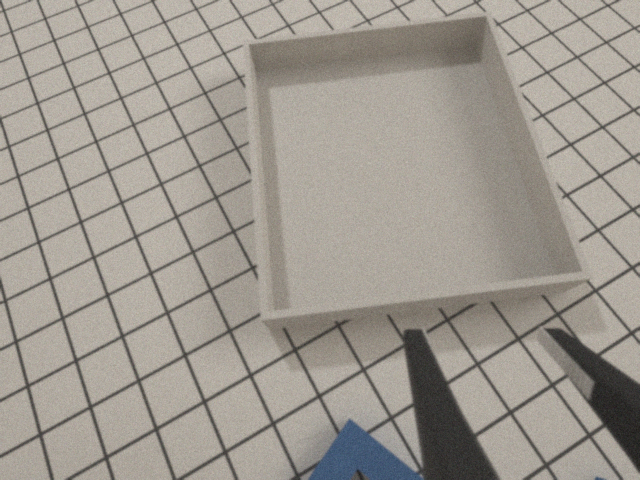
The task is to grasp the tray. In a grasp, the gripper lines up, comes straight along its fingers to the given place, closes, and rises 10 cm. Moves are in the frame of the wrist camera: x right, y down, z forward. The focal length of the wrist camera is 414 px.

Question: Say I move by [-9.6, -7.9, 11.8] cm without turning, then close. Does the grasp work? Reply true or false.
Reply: true

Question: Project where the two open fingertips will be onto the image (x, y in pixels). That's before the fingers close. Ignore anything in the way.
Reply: [222, 163] and [283, 162]

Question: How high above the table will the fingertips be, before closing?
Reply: 1.3 cm
